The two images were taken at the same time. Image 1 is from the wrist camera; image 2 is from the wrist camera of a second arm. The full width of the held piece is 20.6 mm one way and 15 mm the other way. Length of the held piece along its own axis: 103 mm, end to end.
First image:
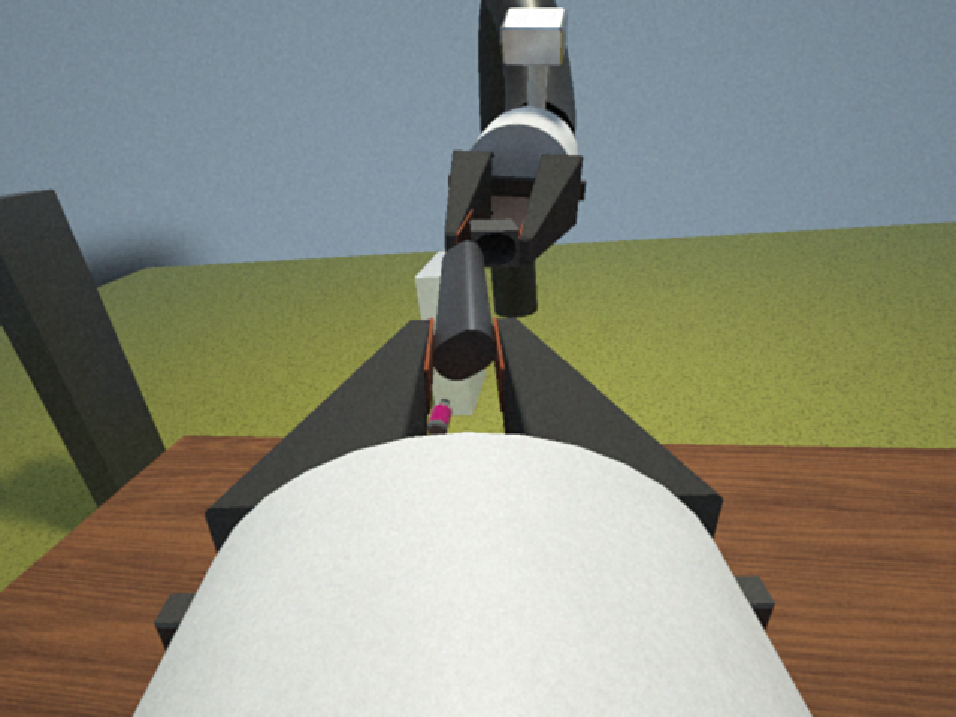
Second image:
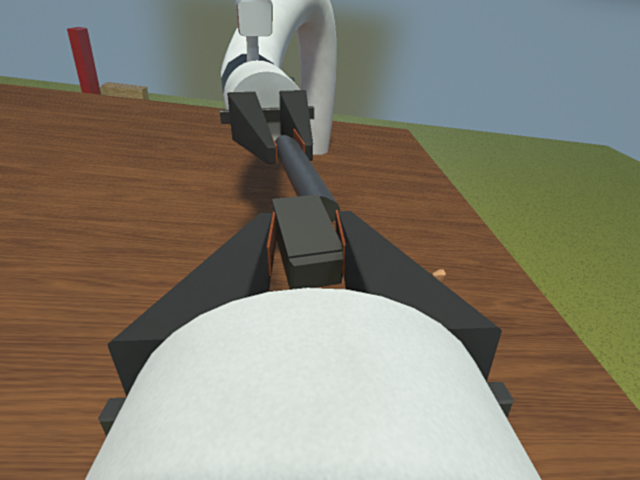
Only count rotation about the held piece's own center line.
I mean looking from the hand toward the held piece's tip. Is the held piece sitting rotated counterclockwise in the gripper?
yes
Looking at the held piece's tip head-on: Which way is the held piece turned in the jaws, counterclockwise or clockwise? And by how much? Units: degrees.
clockwise, 31 degrees
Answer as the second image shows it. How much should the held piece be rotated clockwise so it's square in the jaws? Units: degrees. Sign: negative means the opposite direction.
-31
